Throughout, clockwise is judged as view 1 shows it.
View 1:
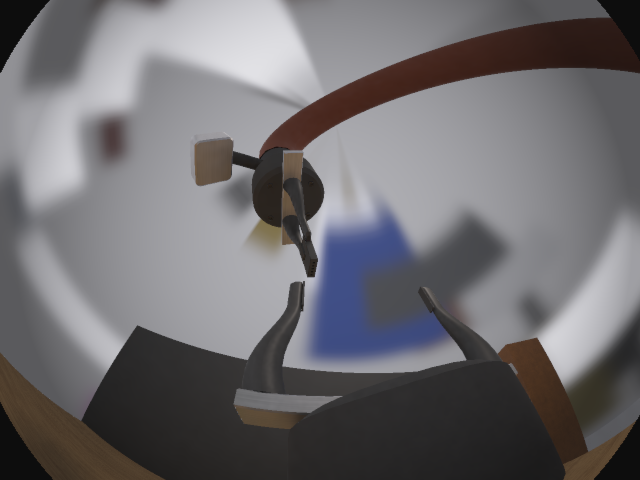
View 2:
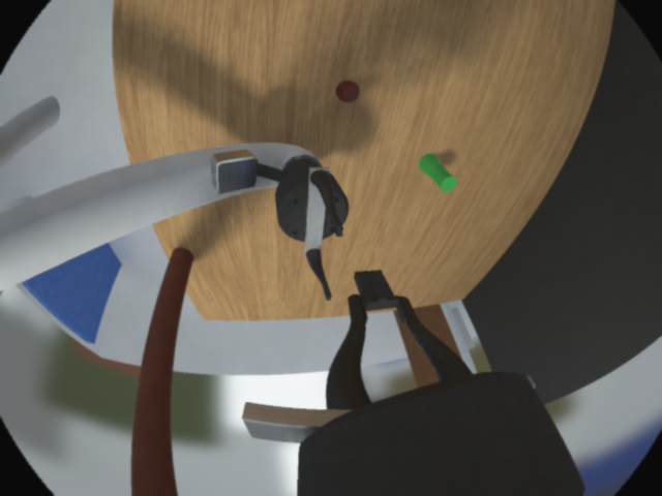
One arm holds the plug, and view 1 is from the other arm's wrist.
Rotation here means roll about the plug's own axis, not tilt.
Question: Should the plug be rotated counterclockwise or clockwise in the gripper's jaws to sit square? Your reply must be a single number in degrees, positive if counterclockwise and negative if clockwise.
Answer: 5
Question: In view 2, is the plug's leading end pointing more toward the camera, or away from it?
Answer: away
